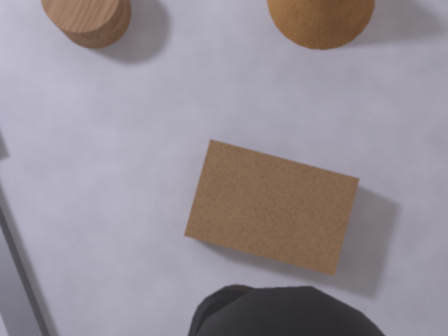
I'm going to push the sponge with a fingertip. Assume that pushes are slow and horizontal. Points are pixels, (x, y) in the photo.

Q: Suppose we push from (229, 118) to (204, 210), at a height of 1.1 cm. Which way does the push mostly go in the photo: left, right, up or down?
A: down

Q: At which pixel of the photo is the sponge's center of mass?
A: (272, 208)

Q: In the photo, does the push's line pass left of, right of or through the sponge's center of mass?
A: Left of it

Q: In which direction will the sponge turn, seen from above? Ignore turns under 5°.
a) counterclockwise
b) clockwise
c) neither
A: a
